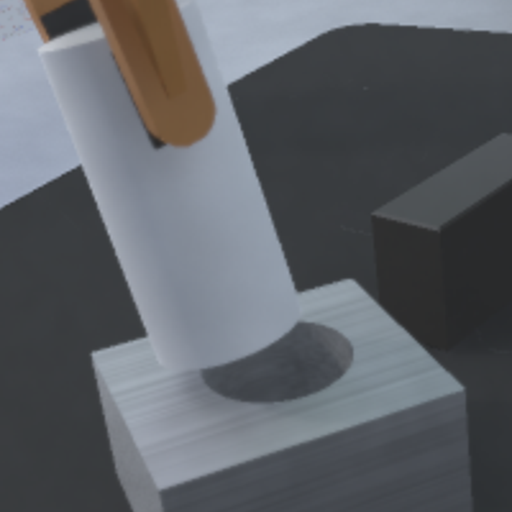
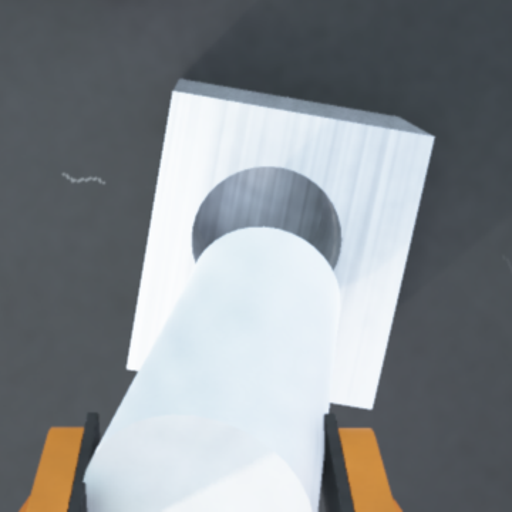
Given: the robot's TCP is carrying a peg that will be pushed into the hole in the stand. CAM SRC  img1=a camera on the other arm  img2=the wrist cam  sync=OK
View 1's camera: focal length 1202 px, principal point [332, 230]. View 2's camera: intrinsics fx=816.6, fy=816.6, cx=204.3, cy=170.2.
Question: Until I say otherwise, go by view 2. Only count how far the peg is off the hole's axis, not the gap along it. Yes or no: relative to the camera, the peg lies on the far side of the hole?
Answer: Yes

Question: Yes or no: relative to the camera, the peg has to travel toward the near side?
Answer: Yes

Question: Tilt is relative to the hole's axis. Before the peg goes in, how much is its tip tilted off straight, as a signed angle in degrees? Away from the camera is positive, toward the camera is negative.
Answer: -4°

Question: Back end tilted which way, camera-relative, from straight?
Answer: Away from the camera.

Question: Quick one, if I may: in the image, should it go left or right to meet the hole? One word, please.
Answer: right

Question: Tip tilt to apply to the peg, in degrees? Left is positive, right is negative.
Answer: +12°

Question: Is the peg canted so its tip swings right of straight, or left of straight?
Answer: Right
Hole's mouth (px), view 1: [277, 359]
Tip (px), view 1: [229, 331]
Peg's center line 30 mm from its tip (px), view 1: [169, 166]
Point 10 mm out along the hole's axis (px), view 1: [270, 309]
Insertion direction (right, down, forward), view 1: [0.10, 0.90, 0.42]
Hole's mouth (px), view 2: [266, 240]
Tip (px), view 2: [263, 297]
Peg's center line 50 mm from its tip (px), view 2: [202, 494]
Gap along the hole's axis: 8.3 mm
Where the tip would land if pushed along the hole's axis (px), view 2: [260, 281]
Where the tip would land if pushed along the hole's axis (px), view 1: [235, 373]

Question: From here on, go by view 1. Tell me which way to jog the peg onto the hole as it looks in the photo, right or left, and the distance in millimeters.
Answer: Right, 7.3 millimeters

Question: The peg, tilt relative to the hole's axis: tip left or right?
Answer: Right

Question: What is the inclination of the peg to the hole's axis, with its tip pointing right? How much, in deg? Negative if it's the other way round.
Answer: 10
